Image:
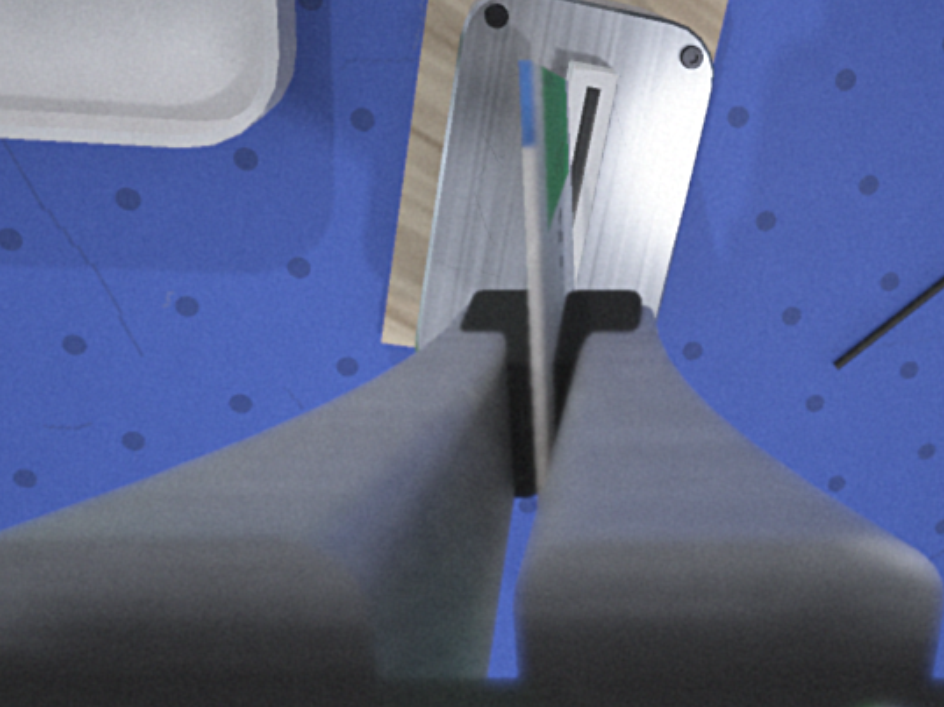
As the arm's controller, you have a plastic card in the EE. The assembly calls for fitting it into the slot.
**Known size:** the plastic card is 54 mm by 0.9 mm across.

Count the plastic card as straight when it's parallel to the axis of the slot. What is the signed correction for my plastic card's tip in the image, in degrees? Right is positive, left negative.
-3.8°
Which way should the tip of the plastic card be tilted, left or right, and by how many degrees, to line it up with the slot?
Left, 3.8 degrees
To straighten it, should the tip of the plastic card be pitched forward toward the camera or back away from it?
The tip should be pitched forward toward the camera.
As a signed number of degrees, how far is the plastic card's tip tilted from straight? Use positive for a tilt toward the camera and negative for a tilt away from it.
-9.6°
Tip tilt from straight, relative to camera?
9.6° away from the camera.
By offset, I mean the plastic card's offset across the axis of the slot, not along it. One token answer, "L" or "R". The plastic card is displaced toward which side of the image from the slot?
R
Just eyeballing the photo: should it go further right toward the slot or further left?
It should go further left.
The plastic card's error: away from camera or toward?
Toward the camera.
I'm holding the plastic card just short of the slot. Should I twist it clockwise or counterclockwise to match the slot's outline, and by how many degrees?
Clockwise, 12.5 degrees.
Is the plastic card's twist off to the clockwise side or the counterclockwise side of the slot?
counterclockwise
